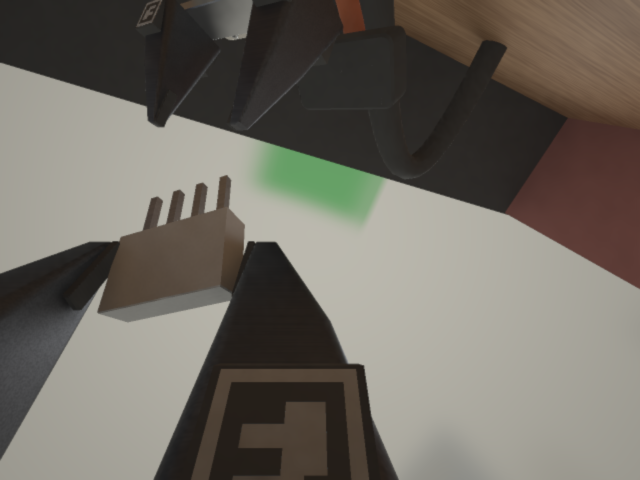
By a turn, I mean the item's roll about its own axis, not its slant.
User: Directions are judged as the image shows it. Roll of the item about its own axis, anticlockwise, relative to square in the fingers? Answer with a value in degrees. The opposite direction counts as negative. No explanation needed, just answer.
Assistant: 17.4
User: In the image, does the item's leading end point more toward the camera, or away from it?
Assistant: Away
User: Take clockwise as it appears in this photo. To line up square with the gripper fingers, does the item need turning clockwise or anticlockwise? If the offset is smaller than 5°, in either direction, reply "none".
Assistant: Clockwise
